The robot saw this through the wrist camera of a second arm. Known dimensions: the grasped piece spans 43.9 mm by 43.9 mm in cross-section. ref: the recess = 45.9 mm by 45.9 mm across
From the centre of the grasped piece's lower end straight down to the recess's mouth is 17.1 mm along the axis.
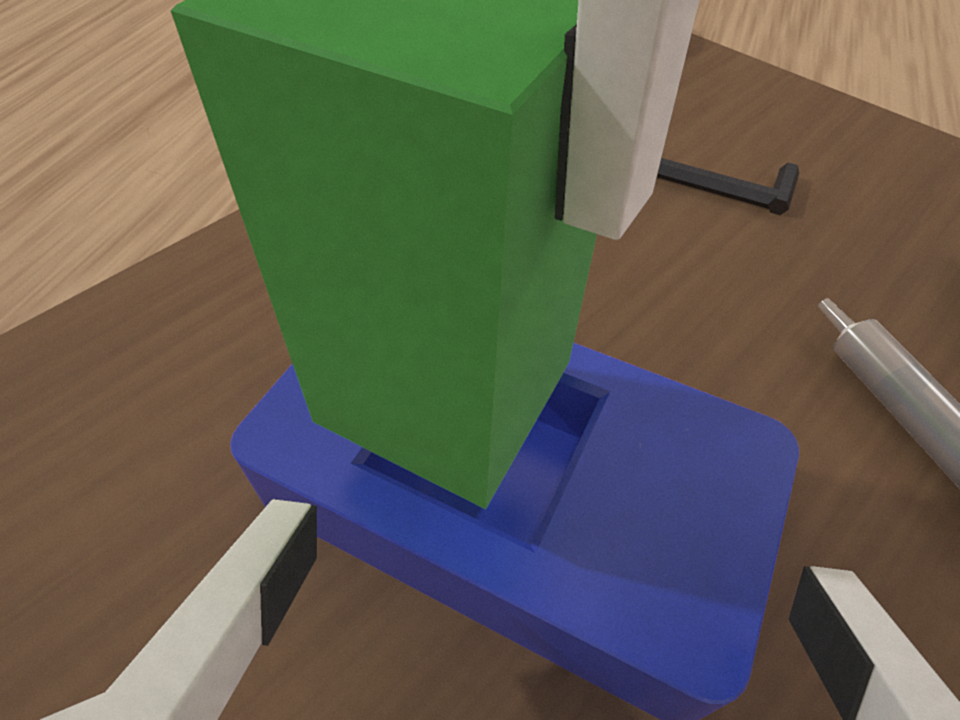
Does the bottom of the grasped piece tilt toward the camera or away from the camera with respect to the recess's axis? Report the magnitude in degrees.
Toward, 1 deg
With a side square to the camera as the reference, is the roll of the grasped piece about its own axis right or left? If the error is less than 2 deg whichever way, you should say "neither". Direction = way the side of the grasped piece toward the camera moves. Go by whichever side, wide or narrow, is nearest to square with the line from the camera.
Left
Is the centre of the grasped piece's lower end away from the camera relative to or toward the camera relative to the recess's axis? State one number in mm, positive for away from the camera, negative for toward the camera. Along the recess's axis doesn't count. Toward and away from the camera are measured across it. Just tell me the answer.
-1.1
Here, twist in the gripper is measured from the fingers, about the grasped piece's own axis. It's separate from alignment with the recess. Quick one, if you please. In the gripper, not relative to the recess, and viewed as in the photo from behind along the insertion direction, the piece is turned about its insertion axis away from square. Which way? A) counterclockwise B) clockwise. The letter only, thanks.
A
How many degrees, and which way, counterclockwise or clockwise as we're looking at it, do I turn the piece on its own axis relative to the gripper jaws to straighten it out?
4 degrees clockwise
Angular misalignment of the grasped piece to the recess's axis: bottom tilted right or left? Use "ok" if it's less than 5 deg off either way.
ok
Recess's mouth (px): [486, 425]
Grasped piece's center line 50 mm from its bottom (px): [440, 224]
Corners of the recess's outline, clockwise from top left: [450, 333], [601, 393], [531, 541], [361, 460]
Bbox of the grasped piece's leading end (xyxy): [316, 302, 565, 506]
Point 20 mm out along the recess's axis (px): [487, 380]
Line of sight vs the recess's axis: 32 deg
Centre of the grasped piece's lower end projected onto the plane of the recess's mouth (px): [448, 430]
